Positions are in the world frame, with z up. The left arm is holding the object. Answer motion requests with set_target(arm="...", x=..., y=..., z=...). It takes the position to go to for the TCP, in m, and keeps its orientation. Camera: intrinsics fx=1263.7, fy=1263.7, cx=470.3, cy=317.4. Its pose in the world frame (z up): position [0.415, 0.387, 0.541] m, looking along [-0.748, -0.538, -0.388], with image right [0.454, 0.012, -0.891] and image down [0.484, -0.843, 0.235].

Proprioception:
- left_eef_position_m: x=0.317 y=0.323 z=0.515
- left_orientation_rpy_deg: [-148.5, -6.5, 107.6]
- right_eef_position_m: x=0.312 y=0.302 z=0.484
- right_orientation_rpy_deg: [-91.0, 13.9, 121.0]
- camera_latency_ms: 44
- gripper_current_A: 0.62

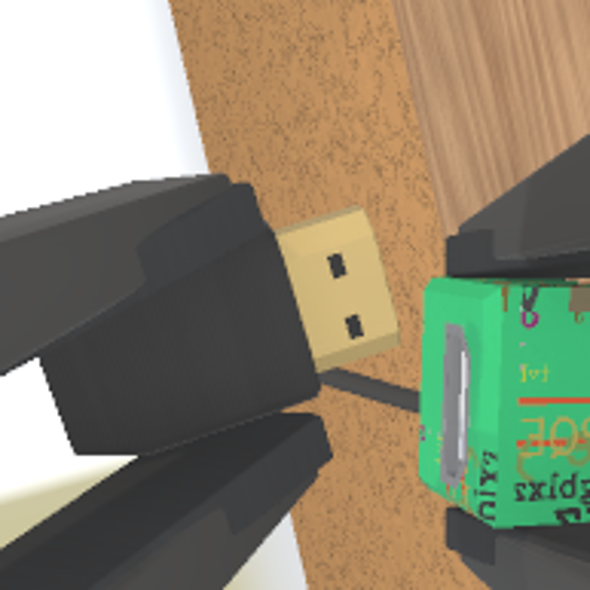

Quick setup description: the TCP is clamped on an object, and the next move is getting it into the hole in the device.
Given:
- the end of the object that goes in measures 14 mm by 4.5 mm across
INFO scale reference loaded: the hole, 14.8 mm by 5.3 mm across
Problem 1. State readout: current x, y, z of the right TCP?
x=0.312 y=0.302 z=0.484
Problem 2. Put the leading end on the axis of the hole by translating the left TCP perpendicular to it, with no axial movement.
set_target(arm="left", x=0.318, y=0.309, z=0.518)
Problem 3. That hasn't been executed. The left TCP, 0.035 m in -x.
set_target(arm="left", x=0.282, y=0.323, z=0.515)
